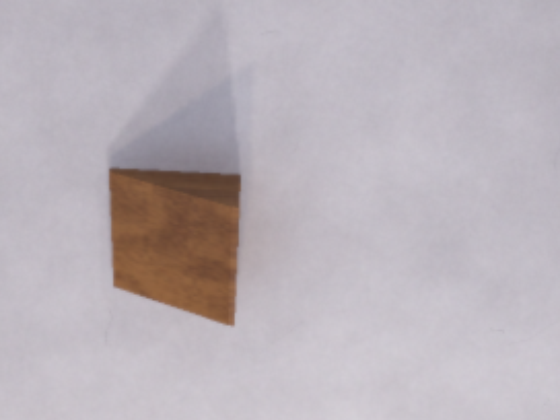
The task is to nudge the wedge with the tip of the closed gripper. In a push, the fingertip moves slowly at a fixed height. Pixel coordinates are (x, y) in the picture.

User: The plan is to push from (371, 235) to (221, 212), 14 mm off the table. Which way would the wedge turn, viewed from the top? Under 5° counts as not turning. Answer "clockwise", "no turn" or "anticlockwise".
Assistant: anticlockwise
